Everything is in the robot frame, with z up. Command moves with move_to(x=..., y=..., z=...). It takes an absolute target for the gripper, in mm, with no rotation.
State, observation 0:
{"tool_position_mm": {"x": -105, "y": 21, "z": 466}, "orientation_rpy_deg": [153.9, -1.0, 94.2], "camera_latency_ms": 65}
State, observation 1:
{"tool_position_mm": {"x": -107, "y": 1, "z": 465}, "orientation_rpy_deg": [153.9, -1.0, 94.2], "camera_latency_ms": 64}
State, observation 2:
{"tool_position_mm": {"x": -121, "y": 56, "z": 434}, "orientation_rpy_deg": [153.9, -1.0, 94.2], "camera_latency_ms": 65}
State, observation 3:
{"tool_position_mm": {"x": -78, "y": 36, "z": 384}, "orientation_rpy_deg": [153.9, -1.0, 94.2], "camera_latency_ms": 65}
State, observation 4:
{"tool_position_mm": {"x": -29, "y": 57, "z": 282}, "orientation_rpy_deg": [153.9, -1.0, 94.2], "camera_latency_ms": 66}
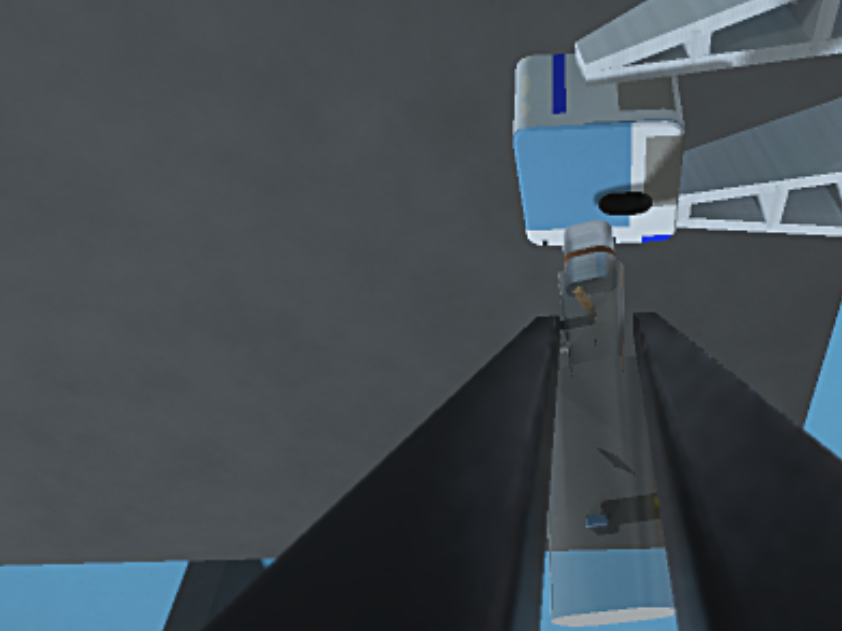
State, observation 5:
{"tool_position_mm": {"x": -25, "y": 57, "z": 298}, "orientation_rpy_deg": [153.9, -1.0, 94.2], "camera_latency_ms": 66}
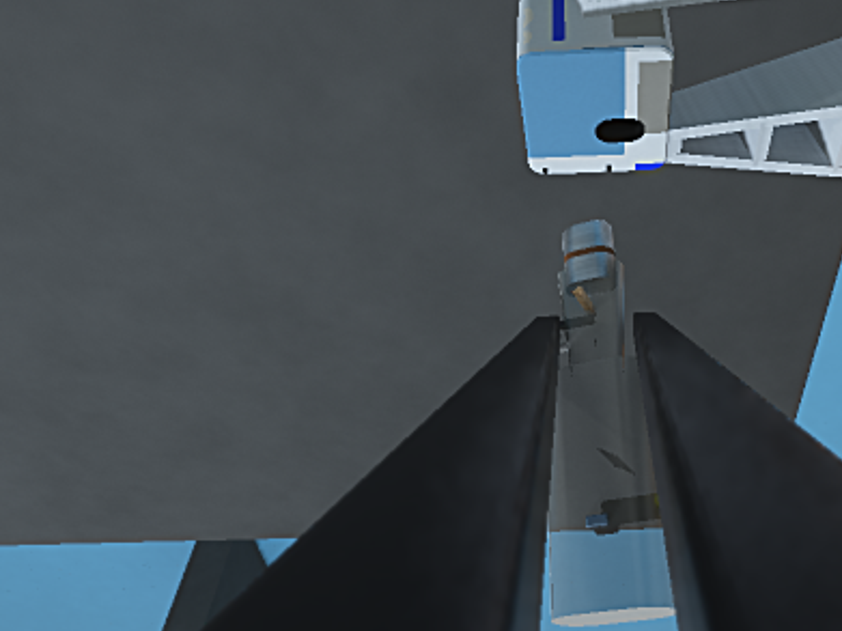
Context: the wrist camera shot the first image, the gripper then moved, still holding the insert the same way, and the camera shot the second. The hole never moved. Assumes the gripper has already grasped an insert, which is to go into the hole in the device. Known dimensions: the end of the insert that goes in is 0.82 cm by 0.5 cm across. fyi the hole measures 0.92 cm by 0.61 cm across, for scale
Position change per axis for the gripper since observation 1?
{"x": 82, "y": 56, "z": -167}

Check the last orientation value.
[153.9, -1.0, 94.2]
